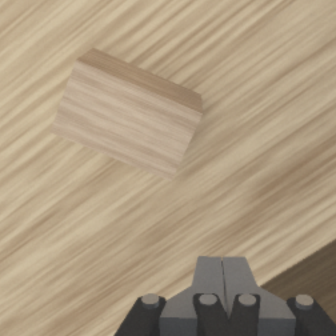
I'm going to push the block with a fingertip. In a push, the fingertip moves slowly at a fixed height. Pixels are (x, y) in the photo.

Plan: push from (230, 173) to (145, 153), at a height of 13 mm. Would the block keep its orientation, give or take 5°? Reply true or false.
false
